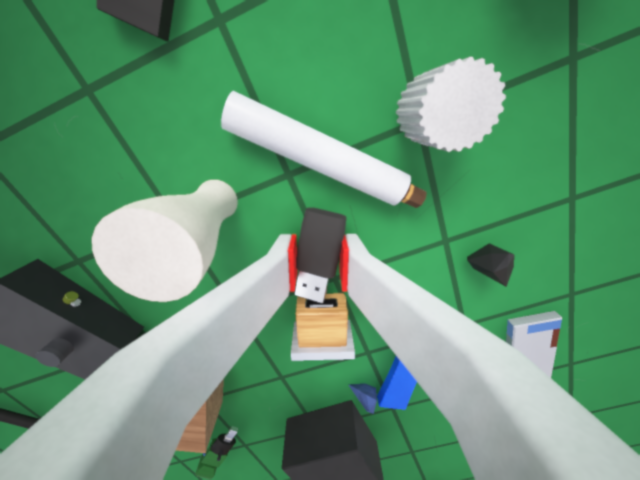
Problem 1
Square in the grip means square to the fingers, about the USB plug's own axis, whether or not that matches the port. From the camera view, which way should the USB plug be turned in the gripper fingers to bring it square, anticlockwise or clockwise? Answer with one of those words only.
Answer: anticlockwise

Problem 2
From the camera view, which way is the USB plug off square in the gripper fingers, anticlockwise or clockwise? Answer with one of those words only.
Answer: clockwise

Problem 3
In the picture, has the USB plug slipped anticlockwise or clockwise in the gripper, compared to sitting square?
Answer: clockwise

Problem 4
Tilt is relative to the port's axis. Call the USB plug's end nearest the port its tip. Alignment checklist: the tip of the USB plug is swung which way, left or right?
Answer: left

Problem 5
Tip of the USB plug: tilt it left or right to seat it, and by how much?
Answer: Right by 12°

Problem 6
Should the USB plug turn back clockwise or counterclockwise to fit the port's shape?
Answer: counterclockwise

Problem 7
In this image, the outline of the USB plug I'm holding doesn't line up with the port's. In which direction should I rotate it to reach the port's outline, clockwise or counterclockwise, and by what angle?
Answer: Counterclockwise, 16°.

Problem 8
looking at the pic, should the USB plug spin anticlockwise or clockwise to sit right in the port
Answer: anticlockwise

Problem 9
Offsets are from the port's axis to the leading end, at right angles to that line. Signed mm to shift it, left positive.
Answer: -4.6 mm

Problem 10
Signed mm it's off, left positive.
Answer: 4.6 mm

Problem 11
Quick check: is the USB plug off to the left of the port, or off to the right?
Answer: It's off to the left.

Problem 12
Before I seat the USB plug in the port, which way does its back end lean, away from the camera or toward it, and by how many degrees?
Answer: Away from the camera, by 4 degrees.

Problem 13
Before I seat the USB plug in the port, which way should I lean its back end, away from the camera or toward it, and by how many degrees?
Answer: Toward the camera, by 4 degrees.

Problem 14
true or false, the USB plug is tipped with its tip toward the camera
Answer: true
